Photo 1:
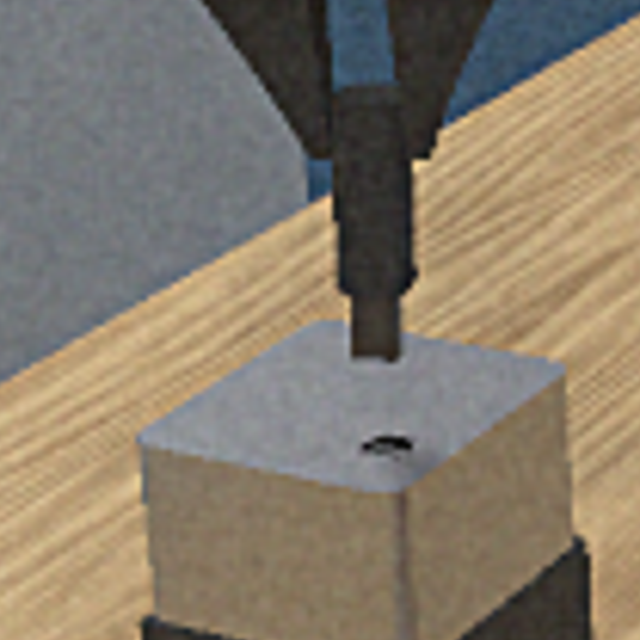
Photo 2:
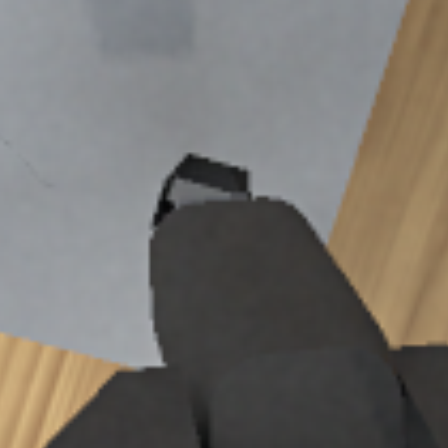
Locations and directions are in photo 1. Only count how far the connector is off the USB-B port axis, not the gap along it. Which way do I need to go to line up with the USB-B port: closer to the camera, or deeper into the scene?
Closer to the camera.

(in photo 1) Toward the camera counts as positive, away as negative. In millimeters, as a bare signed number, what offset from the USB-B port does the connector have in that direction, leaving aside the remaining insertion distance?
-1.5

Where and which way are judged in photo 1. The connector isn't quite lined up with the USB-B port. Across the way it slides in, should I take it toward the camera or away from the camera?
toward

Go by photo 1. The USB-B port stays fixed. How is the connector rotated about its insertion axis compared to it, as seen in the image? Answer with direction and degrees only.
counterclockwise 20.4 degrees

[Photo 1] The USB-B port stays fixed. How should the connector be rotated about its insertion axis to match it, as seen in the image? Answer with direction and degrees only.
clockwise 20.4 degrees

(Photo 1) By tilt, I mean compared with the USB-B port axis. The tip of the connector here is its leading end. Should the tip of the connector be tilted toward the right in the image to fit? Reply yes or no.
yes

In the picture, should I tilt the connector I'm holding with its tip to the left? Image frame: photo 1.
No
